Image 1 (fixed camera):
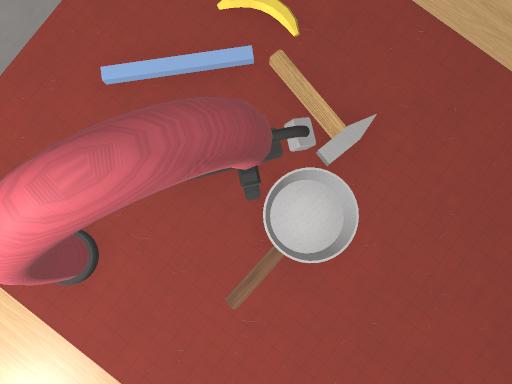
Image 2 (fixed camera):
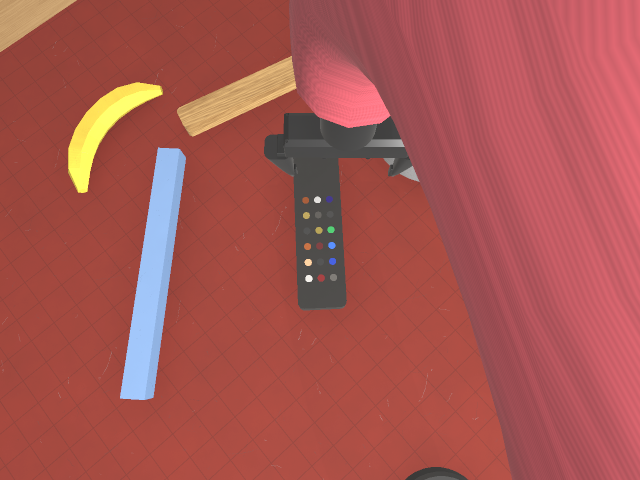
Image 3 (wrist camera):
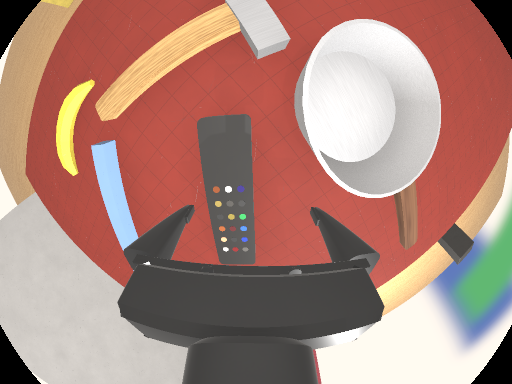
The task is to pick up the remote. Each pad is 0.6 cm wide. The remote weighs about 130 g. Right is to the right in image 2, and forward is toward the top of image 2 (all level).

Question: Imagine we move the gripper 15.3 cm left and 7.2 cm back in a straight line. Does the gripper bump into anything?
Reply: No.
